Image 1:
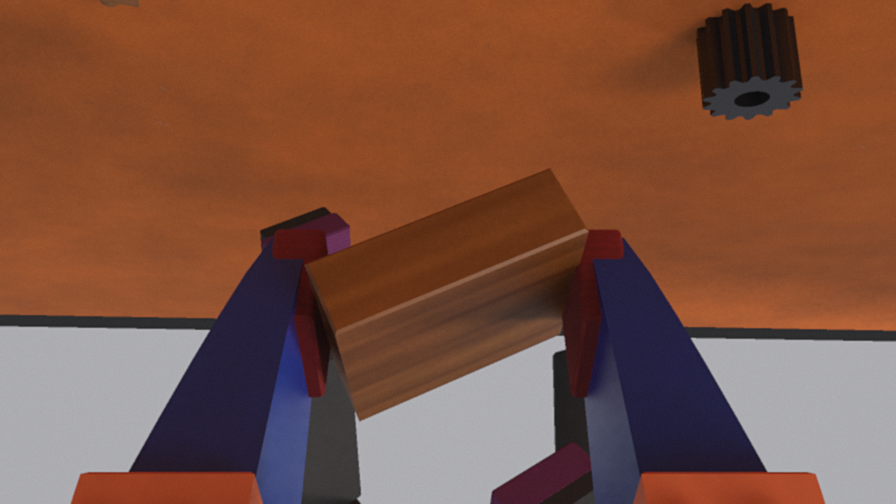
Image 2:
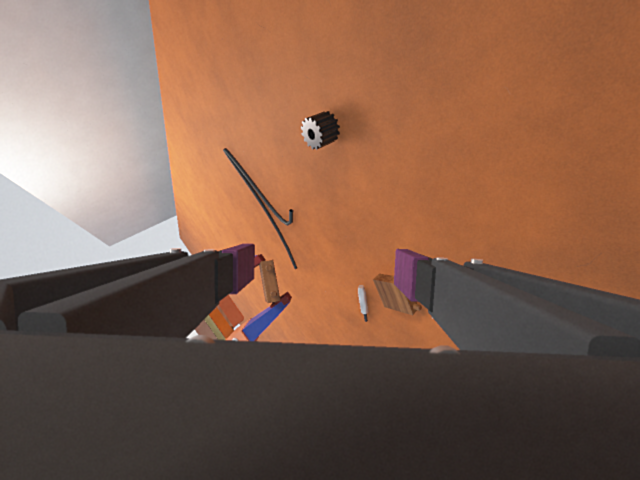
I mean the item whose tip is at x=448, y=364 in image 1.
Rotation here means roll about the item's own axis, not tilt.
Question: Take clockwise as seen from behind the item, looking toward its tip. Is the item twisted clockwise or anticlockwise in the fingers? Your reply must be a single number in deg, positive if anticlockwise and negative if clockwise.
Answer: 25
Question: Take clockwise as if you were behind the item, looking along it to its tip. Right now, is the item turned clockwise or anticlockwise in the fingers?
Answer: Anticlockwise
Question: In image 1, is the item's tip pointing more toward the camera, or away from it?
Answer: Away
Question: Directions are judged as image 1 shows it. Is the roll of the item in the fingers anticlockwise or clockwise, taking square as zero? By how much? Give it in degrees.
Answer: 25° anticlockwise
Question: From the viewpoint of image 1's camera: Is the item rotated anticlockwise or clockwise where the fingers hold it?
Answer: Anticlockwise
